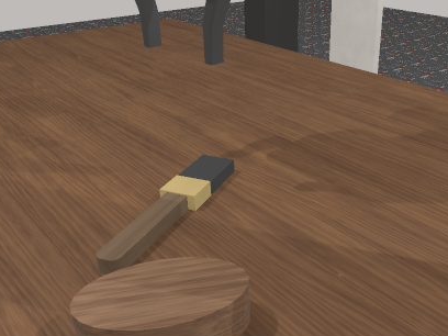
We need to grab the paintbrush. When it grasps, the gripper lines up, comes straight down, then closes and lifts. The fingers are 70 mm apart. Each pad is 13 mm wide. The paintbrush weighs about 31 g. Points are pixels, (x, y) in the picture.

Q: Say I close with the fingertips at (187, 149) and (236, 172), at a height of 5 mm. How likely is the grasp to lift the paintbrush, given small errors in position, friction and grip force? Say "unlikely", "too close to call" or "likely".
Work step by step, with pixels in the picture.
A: Way in: clear.
The fingers overlap it by 7 mm from their tips.
They only catch its edge, so the first finger pushes it aside.
Answer: unlikely
